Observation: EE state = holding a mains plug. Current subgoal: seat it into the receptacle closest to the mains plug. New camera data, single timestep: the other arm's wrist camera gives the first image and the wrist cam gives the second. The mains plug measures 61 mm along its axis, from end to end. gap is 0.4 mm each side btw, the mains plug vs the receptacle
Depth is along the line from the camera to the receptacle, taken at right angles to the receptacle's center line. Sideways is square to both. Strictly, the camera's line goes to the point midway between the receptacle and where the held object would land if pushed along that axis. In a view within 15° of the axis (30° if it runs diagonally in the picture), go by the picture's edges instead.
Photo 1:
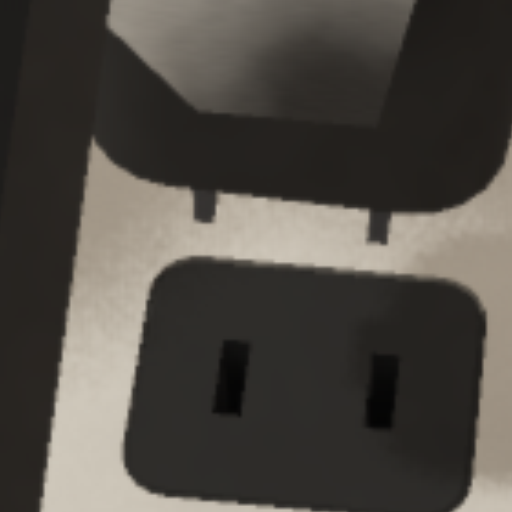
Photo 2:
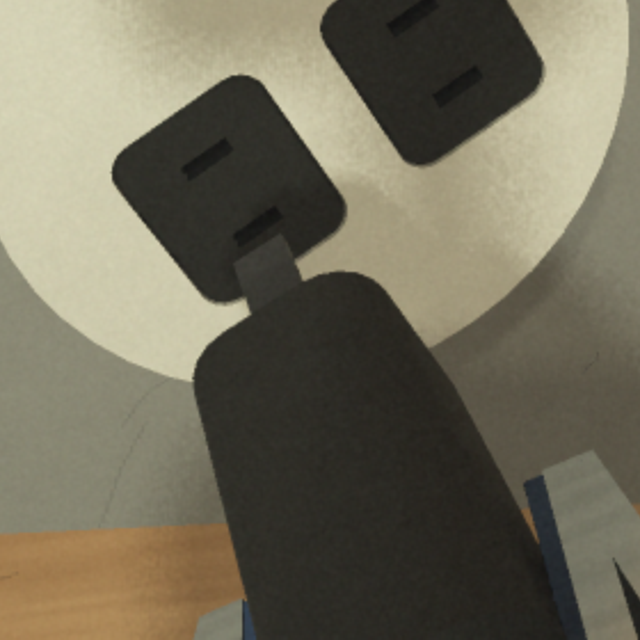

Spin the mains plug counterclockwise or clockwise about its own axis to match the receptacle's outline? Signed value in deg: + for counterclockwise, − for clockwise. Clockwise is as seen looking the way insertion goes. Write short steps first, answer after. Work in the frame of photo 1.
Across its tip, its midline runs from (199, 186) to (390, 209)
Matched to the receptacle, that would run from (199, 186) to (390, 209)
So it's rolled about 0°
Final answer: 0

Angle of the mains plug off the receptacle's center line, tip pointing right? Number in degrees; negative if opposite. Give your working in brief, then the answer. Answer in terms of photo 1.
Tip at (294, 198)
10 mm back along its center line: (300, 125)
If it were straight, that would be at (293, 116)
The difference has a component of 6.8 px right
At about 14.43 px/mm, that's 6.8 / 14.43 = 0.5 mm
Its tail end leans asin(0.5 / 10) = 3° that way, so its tip points left
Final answer: -3

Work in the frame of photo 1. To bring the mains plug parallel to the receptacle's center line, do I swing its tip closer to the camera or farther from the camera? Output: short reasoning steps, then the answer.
Tip at (294, 198)
10 mm back along its center line: (300, 125)
If it were straight, that would be at (293, 116)
The difference has a component of 8.8 px closer to the camera
At about 11.86 px/mm, that's 8.8 / 11.86 = 0.7 mm
Its tail end leans asin(0.7 / 10) = 4° that way, so its tip points farther from the camera
Final answer: closer

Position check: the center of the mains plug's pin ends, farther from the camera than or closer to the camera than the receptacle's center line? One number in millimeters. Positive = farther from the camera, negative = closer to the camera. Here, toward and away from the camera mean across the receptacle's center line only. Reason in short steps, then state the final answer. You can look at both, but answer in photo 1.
Photo 1: tip at (294, 198), receptacle at (306, 384)
Photo 2: tip at (287, 287), receptacle at (232, 193)
Let g be the gap along the axis, d the offset away from photo 1's camera, and s the offset to the right in photo 1
s ≈ -0.6 mm
In photo 1 it looks 13.7 mm out along the axis: 0.49 g + 0.87 d = 13.7
In photo 2 it looks 12.2 mm out along the axis: 0.5 g - 0.25 d + 0.83 s = 12.2
Solving: g = 26.0 mm, d = 1.1 mm
Final answer: 1.1
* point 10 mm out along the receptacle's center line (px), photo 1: (305, 323)
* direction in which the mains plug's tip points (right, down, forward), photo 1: [-0.02, 0.37, 0.93]
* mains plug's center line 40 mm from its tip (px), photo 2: (397, 565)
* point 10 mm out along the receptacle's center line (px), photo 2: (250, 229)
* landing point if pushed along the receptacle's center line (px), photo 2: (235, 185)
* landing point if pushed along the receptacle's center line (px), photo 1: (298, 373)

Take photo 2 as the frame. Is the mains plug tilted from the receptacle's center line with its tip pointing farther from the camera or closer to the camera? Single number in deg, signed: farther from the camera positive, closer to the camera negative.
-4

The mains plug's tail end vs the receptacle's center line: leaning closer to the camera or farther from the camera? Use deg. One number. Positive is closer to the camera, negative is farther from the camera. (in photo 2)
-4
